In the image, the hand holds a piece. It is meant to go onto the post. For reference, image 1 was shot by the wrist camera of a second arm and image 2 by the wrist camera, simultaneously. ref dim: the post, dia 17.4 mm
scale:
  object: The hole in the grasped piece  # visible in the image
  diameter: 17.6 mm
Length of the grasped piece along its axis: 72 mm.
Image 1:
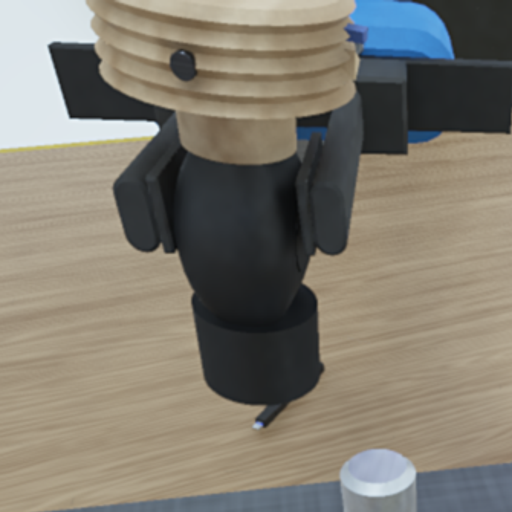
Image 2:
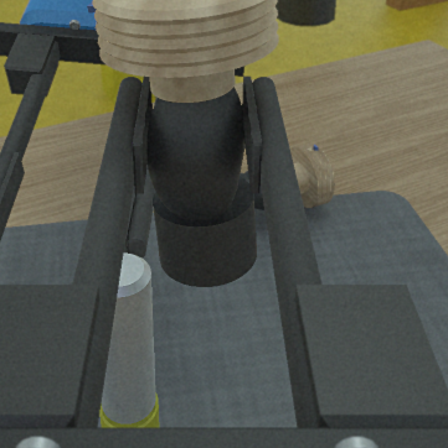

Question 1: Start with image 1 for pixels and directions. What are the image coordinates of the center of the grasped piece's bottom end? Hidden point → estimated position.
(263, 373)
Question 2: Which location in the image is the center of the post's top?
(377, 465)
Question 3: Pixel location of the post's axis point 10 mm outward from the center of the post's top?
(374, 429)
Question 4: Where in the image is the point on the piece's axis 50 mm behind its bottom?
(238, 130)
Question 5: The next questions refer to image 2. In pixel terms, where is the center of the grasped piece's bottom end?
(208, 254)
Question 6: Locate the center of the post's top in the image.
(120, 269)
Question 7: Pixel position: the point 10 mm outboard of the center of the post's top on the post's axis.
(118, 241)
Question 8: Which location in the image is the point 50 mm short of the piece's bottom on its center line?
(192, 76)
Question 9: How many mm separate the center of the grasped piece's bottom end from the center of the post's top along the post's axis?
17 mm
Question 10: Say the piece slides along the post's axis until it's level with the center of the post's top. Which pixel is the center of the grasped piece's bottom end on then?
(207, 302)
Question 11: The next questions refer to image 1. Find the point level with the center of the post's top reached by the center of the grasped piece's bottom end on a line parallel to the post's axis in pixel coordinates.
(274, 435)
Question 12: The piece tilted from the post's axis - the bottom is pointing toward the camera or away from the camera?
away
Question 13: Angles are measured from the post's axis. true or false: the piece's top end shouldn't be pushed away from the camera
false
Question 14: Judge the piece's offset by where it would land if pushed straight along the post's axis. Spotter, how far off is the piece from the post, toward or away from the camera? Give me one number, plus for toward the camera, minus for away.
-16 mm
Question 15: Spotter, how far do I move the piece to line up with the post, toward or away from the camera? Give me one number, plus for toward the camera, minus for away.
+16 mm
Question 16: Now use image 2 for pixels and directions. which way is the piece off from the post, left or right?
right
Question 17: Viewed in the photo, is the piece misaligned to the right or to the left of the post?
Right
